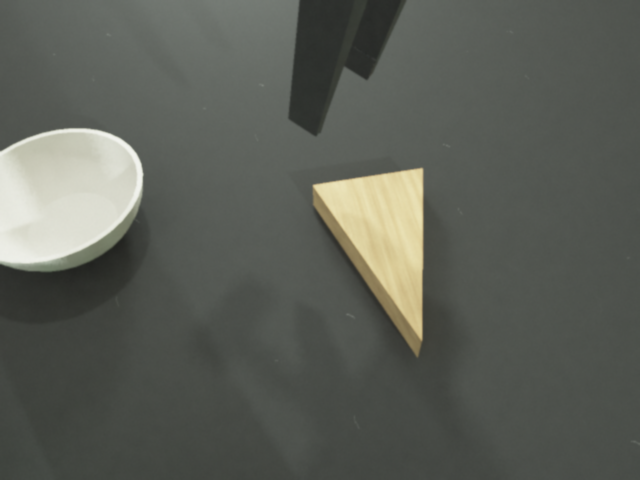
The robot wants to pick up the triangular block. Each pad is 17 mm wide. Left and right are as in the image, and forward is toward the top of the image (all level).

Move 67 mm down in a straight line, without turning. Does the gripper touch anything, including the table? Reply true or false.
false
